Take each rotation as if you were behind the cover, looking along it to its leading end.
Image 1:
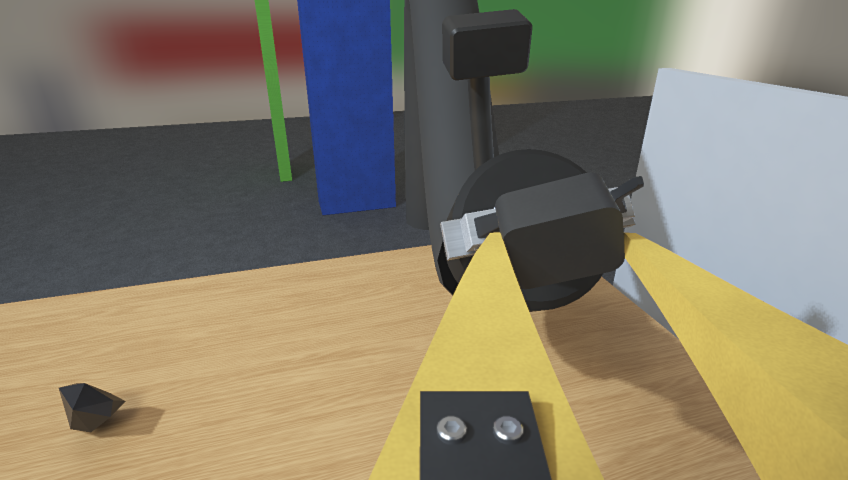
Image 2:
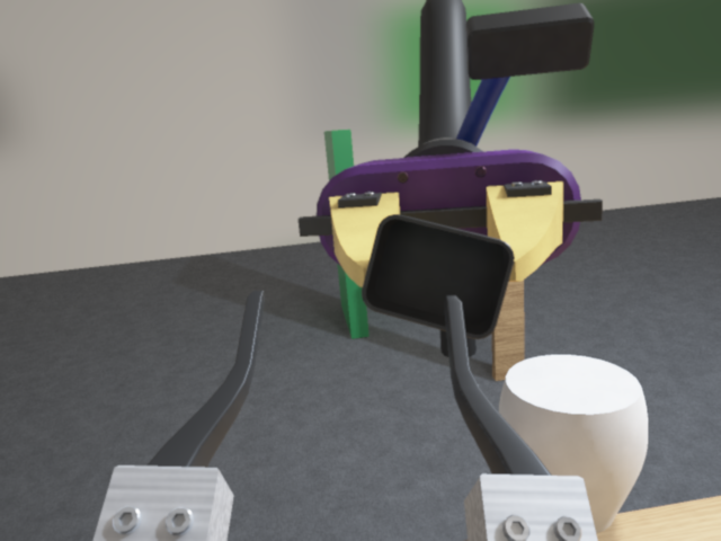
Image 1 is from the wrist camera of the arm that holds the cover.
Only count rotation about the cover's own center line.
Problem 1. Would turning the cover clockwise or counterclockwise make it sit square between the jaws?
Clockwise

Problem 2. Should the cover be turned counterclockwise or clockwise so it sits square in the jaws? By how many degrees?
Clockwise, 17°

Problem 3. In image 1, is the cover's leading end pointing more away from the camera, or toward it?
Away
